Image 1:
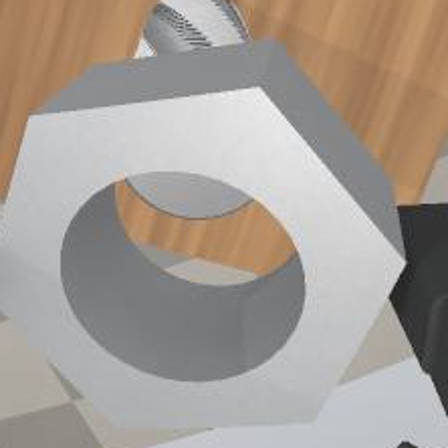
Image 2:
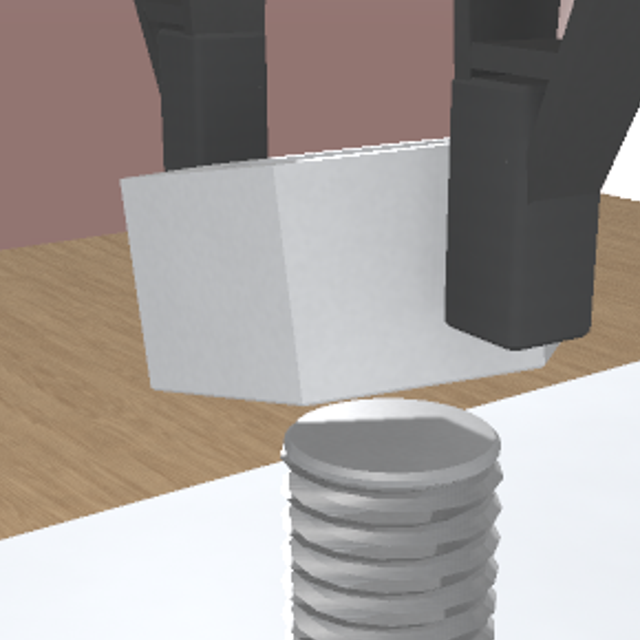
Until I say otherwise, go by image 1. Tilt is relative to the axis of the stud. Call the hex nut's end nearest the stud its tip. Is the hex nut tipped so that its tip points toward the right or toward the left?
Its tip points toward the right.
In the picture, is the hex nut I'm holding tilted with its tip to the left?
No
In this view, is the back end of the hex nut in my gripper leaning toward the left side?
Yes
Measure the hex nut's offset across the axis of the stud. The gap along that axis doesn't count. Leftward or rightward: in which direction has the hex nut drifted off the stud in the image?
Rightward
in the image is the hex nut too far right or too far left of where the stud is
too far right
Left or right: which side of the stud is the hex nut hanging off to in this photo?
right
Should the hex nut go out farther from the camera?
No
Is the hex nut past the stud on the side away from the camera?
Yes
